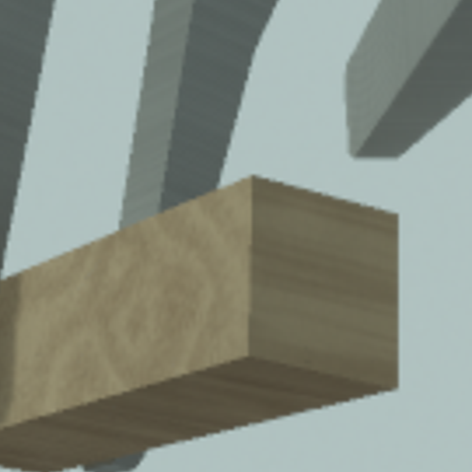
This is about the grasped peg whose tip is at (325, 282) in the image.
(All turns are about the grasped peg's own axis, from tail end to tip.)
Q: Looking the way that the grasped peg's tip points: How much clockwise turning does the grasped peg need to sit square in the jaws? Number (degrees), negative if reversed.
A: -7
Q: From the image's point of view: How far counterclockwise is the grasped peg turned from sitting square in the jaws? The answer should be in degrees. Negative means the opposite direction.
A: 7
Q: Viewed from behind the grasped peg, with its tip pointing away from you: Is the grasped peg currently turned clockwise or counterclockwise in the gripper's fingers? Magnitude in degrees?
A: clockwise, 7 degrees
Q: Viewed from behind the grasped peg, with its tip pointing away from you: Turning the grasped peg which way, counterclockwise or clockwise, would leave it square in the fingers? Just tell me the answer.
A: counterclockwise
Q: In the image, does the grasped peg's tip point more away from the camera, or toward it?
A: toward
